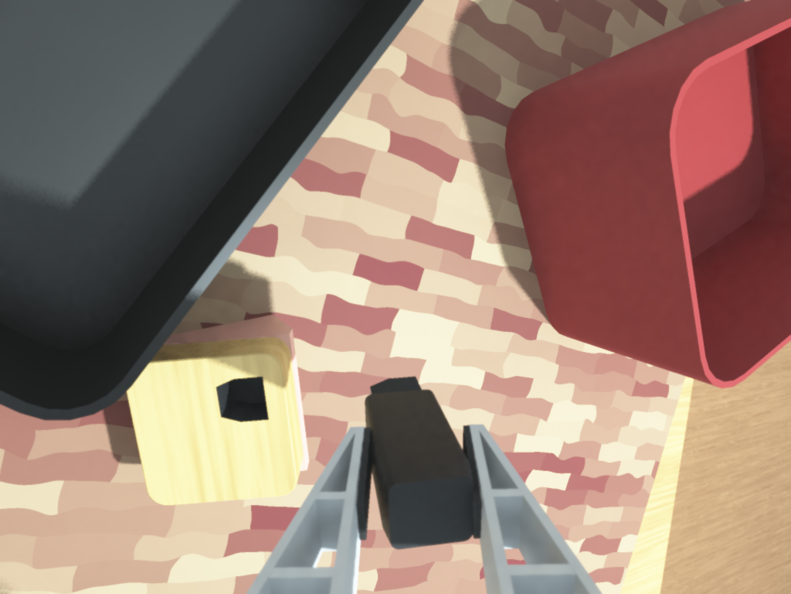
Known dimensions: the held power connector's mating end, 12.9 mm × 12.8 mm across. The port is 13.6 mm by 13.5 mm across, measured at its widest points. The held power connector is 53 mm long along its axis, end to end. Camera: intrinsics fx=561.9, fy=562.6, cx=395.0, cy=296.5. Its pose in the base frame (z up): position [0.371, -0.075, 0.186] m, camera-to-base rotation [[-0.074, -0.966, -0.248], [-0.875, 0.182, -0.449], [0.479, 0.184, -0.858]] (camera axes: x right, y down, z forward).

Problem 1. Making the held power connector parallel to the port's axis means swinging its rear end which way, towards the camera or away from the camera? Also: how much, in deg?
2° away

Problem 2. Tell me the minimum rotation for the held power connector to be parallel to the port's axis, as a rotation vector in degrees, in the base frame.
[-7, 0, 0]

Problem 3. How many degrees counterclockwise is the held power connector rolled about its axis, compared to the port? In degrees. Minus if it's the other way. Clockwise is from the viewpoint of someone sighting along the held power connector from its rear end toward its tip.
-3

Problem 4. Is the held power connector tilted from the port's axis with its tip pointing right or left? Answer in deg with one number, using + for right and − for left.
-6

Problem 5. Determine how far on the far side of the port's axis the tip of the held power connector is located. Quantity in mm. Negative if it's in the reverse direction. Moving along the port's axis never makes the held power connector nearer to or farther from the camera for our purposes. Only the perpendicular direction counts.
-12

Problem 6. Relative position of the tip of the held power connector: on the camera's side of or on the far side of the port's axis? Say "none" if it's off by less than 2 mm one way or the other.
camera's side

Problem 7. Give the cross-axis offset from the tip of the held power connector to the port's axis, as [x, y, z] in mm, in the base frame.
[2.2, 38.3, -19.7]

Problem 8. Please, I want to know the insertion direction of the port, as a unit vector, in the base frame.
[0.00, -0.46, -0.89]

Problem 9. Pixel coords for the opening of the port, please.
(242, 400)

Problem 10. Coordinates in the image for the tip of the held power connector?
(393, 399)

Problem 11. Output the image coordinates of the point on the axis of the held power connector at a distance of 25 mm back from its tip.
(407, 441)

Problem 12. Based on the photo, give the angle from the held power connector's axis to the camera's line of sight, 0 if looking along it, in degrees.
25

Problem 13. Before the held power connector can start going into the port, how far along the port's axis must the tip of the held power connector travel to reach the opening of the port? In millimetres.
2 mm

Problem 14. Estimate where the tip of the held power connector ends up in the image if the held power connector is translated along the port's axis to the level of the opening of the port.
(393, 395)

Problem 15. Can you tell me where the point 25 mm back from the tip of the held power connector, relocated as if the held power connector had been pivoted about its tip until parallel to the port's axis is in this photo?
(395, 443)
